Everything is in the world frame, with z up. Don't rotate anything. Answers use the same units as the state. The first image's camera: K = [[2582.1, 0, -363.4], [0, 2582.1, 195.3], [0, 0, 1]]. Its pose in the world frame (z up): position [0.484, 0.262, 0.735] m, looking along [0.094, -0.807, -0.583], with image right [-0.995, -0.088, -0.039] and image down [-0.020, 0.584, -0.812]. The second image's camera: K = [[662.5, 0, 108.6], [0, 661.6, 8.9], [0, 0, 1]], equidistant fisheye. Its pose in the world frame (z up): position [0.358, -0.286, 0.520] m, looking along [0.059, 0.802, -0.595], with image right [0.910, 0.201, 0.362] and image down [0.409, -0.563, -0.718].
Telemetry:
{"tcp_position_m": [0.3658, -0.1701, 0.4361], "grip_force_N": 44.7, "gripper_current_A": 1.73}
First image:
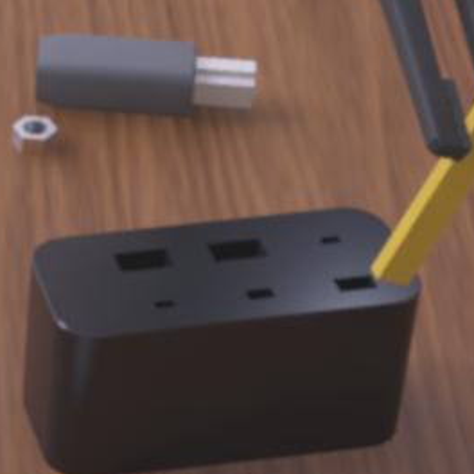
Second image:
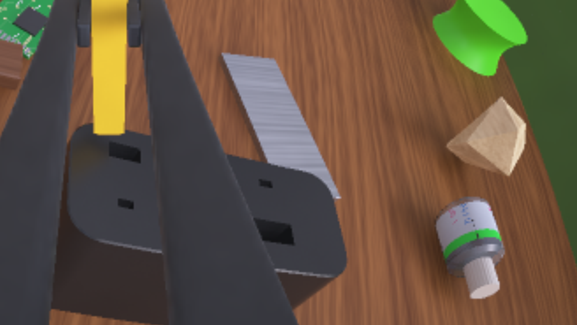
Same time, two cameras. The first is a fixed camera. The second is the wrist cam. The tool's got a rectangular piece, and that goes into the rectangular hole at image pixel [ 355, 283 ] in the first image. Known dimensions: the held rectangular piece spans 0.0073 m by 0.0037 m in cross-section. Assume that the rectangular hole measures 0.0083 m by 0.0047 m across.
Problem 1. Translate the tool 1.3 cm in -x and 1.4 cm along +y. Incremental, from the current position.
[-0.0130, 0.0140, 0.0000]
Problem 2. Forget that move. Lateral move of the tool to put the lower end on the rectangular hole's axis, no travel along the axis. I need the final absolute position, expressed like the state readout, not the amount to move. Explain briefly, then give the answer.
Now at [0.3658, -0.1701, 0.4361]
Move by [0.0061, -0.0021, 0.0000]
x: 0.3658 + 0.0061 = 0.3719
y: -0.1701 - 0.0021 = -0.1722
z: 0.4361 + 0.0000 = 0.4361
Answer: [0.3719, -0.1722, 0.4361]
